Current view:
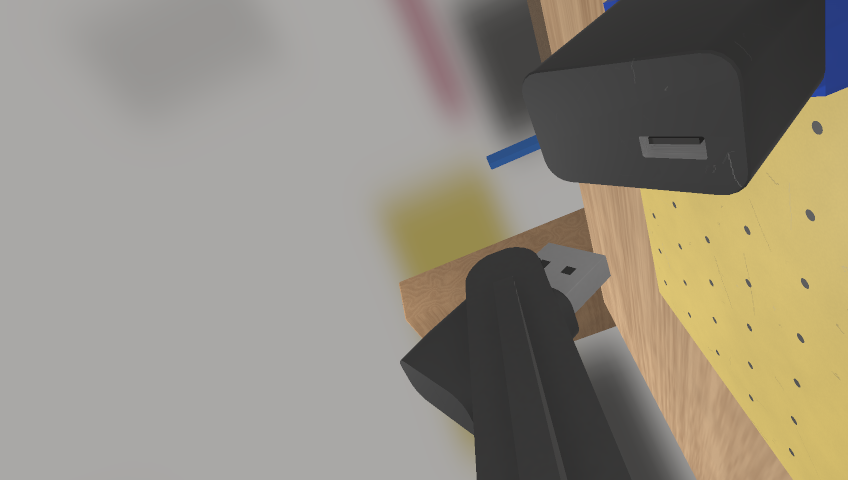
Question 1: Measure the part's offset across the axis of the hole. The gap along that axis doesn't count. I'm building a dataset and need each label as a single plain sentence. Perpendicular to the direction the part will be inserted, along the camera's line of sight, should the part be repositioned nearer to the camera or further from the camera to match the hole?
It should be repositioned nearer to the camera.
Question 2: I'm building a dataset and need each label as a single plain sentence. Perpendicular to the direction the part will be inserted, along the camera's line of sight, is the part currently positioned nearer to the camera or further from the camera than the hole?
It is positioned further from the camera.
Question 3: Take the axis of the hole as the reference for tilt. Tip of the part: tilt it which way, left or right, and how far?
4° to the left
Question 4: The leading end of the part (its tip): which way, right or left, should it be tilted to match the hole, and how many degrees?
Left, 4°
